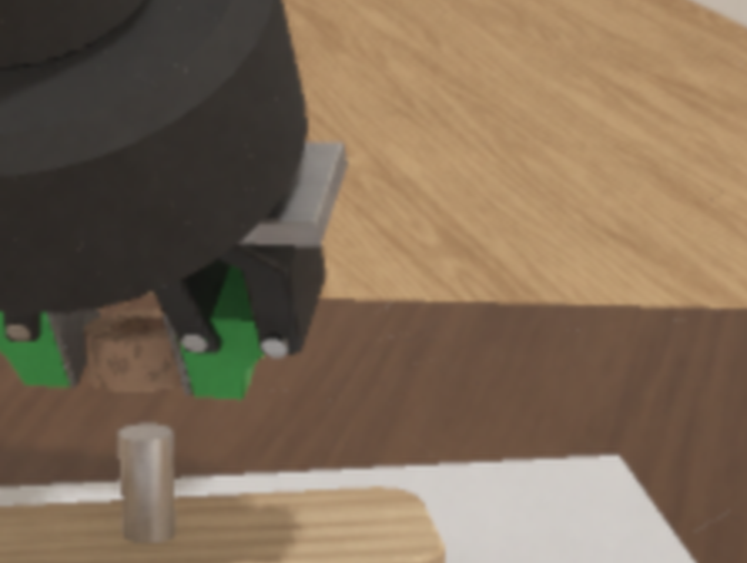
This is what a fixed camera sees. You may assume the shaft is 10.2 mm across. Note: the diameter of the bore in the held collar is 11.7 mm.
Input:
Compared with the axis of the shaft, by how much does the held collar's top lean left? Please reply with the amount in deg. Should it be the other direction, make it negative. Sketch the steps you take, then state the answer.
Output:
Bottom at [144, 376]
10 mm back along its center line: [140, 326]
If it were straight, that would be at [142, 326]
The difference has a component of 2.0 px left
At about 5.28 px/mm, that's 2.0 / 5.28 = 0.4 mm
Its top leans asin(0.4 / 10) = 2° that way, so its bottom points right
=> 2
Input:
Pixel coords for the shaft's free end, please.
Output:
[145, 432]
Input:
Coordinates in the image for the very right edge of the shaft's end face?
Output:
[171, 431]
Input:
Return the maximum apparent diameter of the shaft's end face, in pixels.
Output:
53 px
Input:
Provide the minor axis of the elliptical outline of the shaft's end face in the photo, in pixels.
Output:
16 px
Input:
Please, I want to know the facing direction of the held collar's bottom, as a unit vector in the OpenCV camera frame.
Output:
[0.11, 0.96, 0.25]
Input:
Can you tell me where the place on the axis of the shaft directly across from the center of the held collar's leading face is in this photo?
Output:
[142, 375]
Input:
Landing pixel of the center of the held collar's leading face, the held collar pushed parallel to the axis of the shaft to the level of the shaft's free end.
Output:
[147, 433]
